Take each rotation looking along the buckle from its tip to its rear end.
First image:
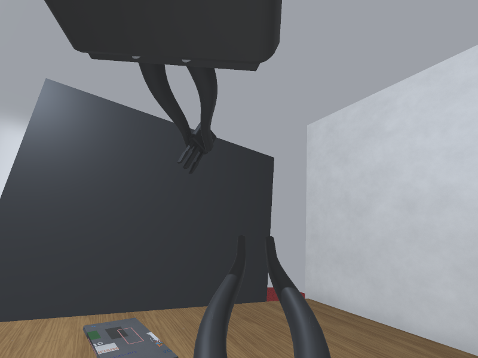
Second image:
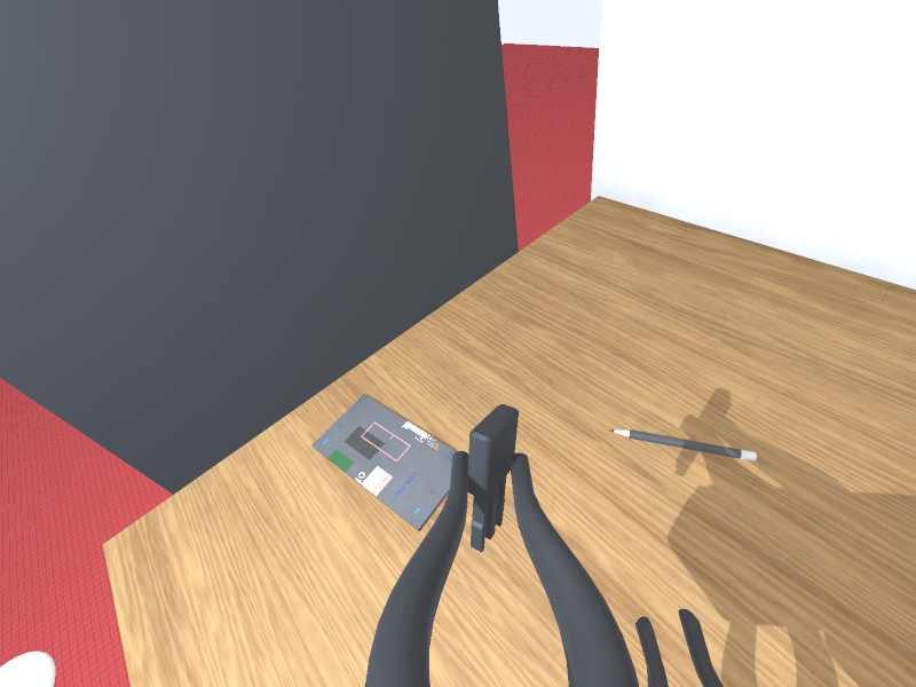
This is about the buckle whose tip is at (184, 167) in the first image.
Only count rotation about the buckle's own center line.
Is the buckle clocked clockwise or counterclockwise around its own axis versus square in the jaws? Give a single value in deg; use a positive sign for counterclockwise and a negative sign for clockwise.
30.8
